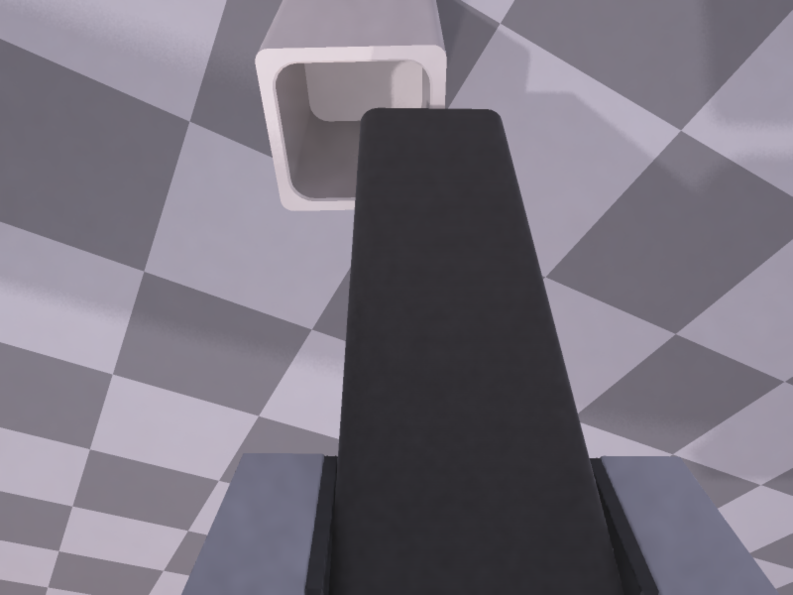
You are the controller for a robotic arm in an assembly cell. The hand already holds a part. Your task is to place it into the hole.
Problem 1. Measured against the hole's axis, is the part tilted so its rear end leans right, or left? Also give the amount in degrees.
0°

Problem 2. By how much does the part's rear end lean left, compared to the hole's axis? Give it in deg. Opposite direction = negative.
0

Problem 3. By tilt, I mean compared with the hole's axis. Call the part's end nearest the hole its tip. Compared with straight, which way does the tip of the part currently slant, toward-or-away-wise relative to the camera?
Toward the camera

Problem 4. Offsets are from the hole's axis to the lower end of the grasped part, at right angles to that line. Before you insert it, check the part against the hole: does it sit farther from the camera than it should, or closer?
Farther

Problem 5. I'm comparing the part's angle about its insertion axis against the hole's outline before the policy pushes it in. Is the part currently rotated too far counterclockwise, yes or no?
No.

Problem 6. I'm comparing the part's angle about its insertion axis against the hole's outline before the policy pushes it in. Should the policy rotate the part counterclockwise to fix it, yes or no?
Yes.
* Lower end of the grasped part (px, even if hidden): (428, 165)
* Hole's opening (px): (356, 136)
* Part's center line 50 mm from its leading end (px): (447, 413)
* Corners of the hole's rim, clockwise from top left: (271, 64), (430, 61), (428, 197), (293, 199)
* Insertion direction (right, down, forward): [0.00, -0.67, 0.74]
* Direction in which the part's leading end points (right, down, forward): [-0.01, -0.72, 0.69]
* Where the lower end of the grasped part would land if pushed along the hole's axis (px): (427, 155)
